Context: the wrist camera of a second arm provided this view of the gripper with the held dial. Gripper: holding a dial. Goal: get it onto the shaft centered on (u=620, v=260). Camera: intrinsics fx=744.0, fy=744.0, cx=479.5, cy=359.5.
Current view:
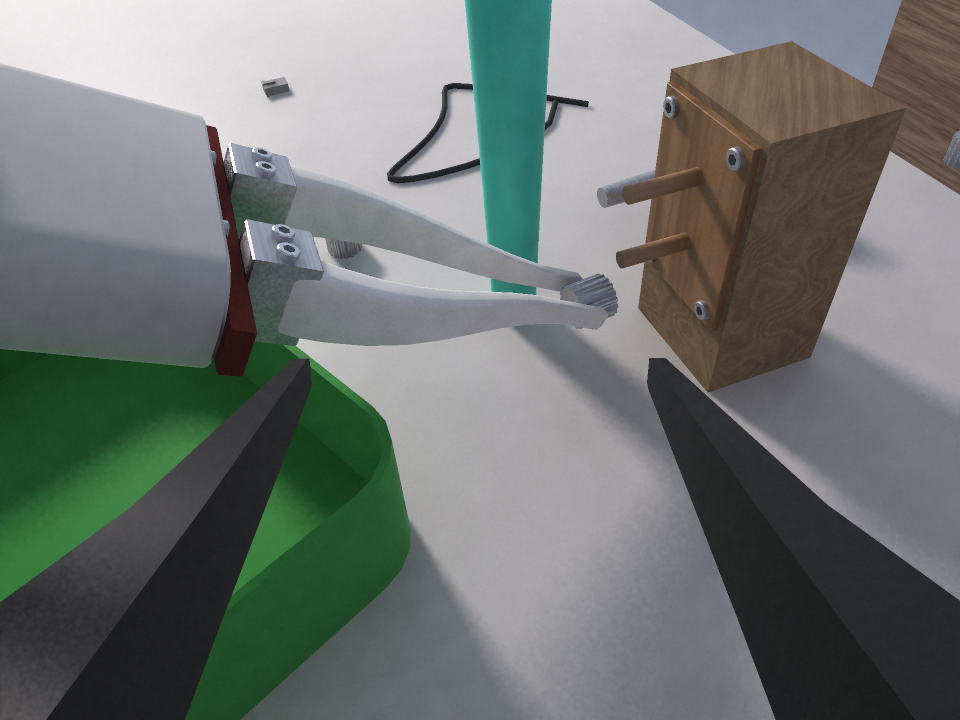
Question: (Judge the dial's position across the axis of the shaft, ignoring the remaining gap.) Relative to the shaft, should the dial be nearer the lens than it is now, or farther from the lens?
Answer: Nearer
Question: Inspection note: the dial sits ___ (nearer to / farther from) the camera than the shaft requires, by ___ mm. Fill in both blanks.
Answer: Farther from, 17 mm
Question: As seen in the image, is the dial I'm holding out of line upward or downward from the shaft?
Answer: downward
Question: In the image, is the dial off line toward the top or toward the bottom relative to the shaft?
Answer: Toward the bottom
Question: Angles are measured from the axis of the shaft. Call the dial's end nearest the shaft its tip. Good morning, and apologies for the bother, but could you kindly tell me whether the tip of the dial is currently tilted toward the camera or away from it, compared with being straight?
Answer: Away
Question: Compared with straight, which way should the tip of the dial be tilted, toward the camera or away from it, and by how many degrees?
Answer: Toward the camera, 4°
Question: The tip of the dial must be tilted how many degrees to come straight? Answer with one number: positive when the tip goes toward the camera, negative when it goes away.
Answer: +4°
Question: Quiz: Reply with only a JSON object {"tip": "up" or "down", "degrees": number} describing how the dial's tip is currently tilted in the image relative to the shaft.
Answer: {"tip": "up", "degrees": 4}
